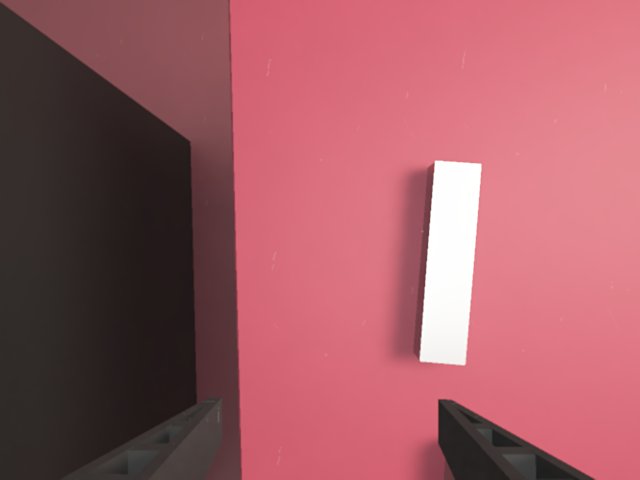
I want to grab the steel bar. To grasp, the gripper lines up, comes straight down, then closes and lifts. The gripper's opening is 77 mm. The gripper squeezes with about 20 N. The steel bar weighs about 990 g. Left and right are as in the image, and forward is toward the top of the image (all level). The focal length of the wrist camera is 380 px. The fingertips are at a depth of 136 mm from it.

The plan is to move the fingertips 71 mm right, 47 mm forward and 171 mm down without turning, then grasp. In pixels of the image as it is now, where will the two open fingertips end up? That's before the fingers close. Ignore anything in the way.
[369, 262] and [466, 262]

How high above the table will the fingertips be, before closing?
13 mm

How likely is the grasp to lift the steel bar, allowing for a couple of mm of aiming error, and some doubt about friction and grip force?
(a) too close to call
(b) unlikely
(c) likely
a

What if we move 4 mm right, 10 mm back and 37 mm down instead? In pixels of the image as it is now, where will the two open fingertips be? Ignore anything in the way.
[252, 404] and [422, 405]

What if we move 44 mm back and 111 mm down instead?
[269, 408] and [388, 409]

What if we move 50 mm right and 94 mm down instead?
[348, 348] and [477, 348]

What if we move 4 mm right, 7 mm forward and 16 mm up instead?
[220, 420] and [465, 422]
